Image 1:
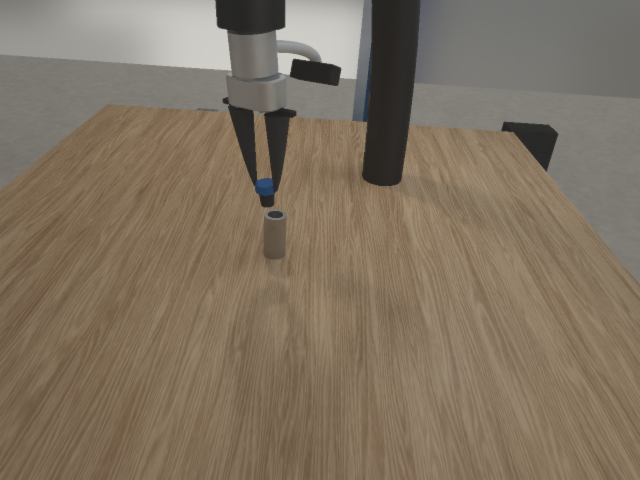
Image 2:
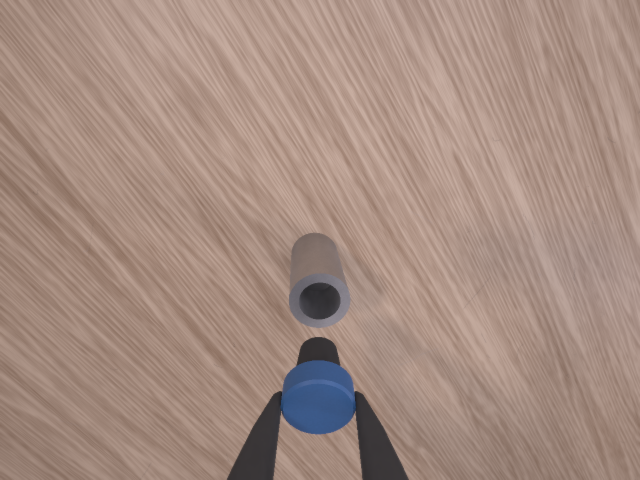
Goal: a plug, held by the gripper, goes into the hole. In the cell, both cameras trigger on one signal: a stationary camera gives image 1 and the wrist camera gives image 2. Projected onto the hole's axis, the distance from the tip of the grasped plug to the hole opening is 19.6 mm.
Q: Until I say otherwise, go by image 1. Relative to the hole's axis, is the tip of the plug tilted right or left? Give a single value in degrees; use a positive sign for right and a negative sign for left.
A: 5

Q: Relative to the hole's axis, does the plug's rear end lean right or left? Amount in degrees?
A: 5° left

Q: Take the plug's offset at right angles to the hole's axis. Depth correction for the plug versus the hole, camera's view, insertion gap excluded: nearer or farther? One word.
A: farther

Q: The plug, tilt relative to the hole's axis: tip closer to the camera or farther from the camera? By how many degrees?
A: 1° farther

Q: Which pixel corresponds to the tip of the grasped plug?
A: (267, 204)

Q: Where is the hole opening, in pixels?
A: (275, 214)

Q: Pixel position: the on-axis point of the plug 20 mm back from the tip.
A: (266, 190)

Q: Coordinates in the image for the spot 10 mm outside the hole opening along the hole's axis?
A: (275, 207)

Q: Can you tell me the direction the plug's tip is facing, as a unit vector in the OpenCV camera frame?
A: [0.03, 0.84, 0.54]

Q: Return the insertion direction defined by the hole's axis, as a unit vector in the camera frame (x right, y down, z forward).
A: [-0.06, 0.85, 0.52]

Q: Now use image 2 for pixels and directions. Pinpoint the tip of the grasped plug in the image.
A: (318, 351)

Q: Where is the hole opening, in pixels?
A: (319, 301)

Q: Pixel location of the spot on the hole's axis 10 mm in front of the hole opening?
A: (321, 312)

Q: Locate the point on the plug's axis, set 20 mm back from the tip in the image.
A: (318, 387)

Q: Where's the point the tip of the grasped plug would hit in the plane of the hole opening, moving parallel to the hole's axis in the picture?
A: (316, 326)

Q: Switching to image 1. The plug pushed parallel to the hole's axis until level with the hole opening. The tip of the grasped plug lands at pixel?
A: (267, 218)

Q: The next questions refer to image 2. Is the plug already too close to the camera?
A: No

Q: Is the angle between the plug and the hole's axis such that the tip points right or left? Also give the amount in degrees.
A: 4° right

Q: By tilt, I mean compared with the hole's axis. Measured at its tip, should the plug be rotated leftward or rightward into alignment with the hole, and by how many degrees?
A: Leftward, 4°
